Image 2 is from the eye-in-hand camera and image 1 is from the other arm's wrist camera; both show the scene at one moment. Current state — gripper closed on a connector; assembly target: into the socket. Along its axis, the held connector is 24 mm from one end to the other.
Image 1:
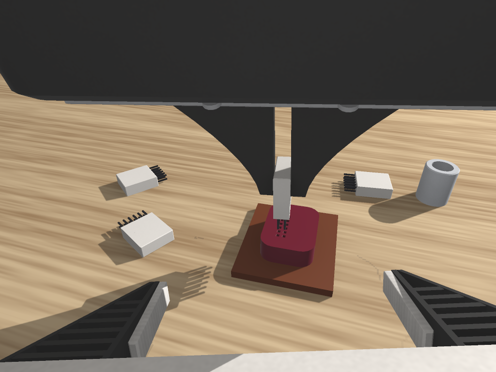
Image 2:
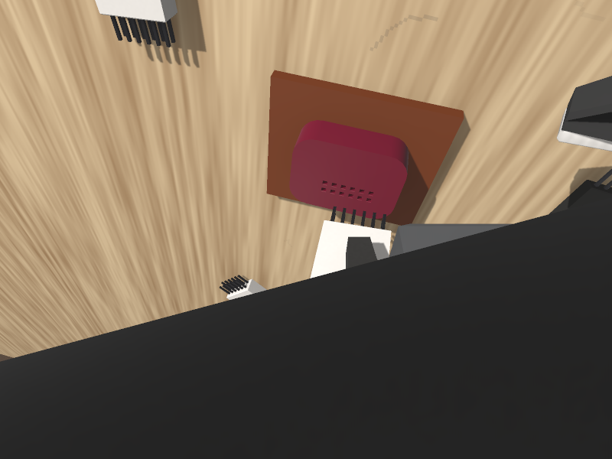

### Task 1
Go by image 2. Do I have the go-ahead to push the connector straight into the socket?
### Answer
No. Swing the connector's tail end 2 degrees to the near side, pivoting on its leading end. Twist it 6 degrees clockwise, as seen from its tail end. Move the connector 4.2 mm left. Then guide it straight in.
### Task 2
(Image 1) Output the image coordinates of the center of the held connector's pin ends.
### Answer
[282, 218]
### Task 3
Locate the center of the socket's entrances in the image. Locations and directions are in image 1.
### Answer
[283, 225]
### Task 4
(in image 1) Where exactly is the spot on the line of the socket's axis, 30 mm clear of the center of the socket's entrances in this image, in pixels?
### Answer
[287, 165]
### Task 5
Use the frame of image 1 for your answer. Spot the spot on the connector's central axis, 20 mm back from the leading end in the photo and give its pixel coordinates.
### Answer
[283, 177]
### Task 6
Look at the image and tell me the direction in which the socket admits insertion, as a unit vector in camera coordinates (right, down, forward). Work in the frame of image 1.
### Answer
[0.01, 0.83, 0.55]
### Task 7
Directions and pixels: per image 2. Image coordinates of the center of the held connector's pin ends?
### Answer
[358, 214]
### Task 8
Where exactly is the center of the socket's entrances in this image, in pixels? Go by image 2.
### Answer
[347, 191]
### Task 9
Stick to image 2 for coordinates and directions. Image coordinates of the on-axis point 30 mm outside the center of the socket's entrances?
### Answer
[326, 283]
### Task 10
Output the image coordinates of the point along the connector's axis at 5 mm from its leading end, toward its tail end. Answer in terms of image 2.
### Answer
[356, 229]
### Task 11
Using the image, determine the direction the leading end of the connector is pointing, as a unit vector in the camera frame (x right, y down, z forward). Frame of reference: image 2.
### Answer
[0.21, -0.76, 0.62]
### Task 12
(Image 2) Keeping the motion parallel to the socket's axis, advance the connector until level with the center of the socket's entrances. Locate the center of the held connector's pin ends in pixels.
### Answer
[362, 195]
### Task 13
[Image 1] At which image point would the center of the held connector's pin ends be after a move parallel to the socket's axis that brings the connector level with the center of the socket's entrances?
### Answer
[281, 232]
